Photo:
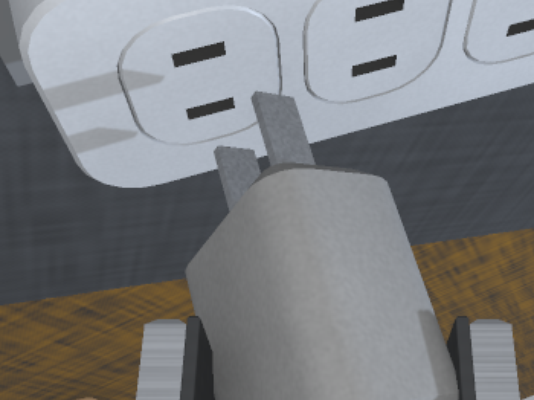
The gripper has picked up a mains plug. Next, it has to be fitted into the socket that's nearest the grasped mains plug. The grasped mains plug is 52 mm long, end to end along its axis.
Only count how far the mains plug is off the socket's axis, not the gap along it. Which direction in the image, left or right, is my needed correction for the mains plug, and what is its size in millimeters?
Left, 5 mm
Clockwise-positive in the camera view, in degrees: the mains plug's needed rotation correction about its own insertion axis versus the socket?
-32°
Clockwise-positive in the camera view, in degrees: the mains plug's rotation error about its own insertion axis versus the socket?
32°
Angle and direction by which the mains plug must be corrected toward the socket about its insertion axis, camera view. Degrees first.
32° counterclockwise
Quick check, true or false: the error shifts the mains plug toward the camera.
False
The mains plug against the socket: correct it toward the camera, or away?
toward the camera
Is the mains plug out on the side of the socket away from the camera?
Yes
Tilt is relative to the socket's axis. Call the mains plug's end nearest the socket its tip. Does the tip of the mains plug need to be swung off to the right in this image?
No.
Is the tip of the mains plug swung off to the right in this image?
Yes.
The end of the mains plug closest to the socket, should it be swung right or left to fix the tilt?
It should be swung left.
